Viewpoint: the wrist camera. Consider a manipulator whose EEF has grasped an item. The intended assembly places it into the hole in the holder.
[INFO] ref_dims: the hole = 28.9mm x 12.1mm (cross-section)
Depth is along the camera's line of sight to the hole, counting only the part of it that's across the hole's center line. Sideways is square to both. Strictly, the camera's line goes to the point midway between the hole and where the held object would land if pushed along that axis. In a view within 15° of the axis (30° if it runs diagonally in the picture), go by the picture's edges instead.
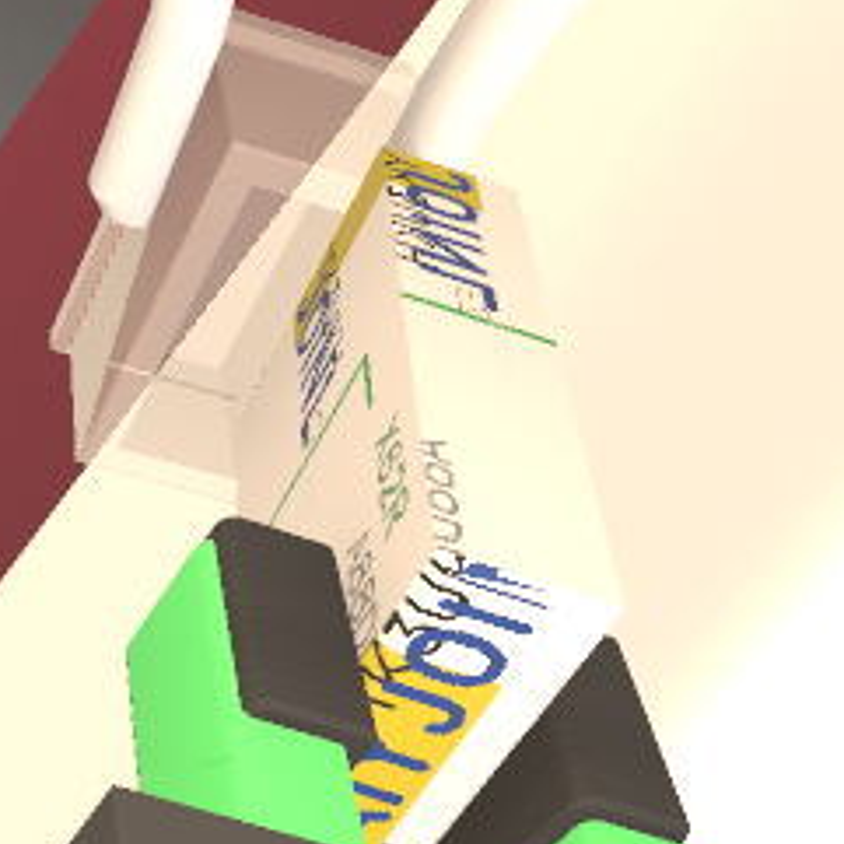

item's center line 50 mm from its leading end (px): [410, 719]
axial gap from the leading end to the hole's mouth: 0.0015 m
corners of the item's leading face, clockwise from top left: [385, 153], [500, 191], [351, 444], [249, 411]
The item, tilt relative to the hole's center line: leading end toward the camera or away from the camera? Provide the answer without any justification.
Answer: away
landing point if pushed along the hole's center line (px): [364, 298]
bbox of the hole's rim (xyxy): [117, 185, 386, 480]
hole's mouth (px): [243, 343]
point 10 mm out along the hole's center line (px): [256, 412]
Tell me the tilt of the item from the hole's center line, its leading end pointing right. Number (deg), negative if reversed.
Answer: 5.1
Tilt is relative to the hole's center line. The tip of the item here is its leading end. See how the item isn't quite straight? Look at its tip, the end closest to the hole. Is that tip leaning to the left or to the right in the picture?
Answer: Right
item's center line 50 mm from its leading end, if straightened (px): [491, 748]
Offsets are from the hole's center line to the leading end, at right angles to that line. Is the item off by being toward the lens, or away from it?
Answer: Toward the lens, 1.4 mm.
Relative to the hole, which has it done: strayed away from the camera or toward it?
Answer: toward
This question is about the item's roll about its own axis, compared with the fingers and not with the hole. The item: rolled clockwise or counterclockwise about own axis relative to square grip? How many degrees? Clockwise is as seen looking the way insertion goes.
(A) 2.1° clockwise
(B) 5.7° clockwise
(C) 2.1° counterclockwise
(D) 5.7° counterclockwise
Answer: D
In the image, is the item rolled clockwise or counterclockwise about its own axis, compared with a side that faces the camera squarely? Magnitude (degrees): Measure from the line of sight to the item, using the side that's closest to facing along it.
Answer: clockwise, 30.8°
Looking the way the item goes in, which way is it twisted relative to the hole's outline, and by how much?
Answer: Counterclockwise, 1.5°
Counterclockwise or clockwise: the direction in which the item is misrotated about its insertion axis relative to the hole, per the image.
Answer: counterclockwise
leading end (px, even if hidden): [367, 308]
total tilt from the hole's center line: 6.7°
